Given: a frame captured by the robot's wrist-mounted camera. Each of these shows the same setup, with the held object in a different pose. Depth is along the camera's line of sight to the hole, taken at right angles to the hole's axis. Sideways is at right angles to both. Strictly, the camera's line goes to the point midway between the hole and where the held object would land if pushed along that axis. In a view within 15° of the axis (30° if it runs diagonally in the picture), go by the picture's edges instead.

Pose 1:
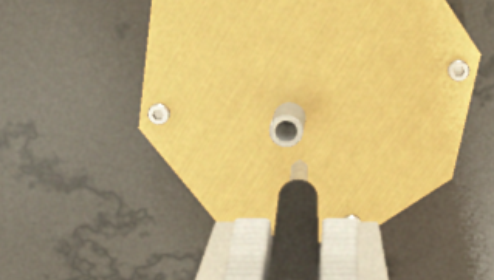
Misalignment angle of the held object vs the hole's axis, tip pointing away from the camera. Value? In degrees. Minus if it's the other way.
+2
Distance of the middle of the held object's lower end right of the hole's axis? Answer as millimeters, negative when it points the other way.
+5.5
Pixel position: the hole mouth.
(286, 131)

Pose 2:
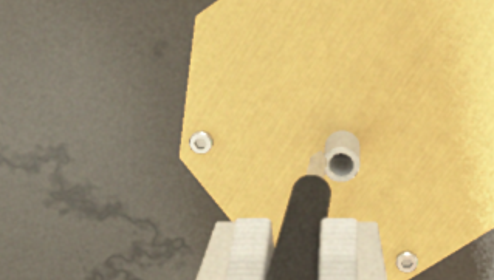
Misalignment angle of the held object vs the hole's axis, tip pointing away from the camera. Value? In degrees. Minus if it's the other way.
-1
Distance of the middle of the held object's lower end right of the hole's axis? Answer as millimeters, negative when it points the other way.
-5.9
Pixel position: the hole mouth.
(341, 165)

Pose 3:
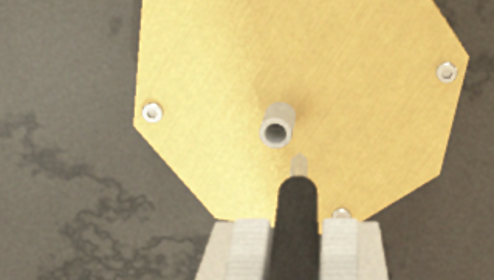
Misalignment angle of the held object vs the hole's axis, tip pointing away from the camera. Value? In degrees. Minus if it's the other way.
+5
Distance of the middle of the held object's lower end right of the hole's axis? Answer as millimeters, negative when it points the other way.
+7.9
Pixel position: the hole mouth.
(275, 134)

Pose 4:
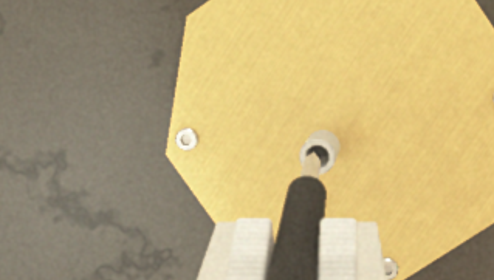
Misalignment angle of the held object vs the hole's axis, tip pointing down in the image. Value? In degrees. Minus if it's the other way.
-9
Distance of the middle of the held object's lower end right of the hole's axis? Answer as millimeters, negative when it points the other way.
-0.1
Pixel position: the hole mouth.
(317, 157)

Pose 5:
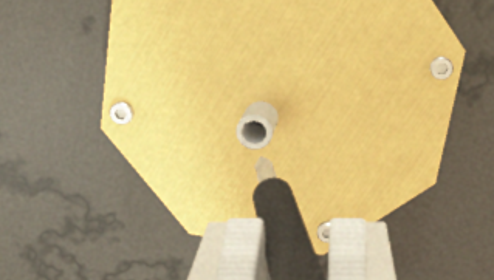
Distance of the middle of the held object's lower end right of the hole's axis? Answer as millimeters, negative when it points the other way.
+4.3
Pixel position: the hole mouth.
(254, 132)

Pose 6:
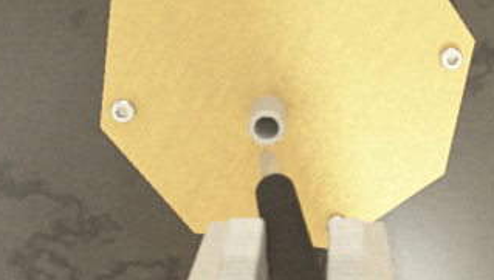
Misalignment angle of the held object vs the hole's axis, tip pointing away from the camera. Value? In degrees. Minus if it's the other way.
0
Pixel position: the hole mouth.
(266, 128)

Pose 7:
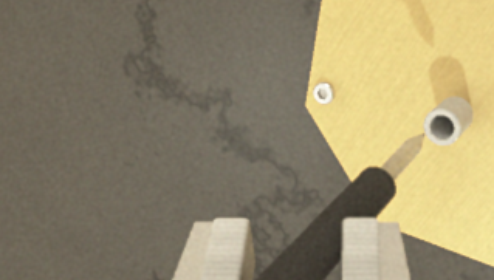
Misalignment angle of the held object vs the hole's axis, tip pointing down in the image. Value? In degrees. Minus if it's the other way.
-10
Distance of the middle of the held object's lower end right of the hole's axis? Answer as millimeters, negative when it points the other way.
-2.3
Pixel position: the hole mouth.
(441, 127)
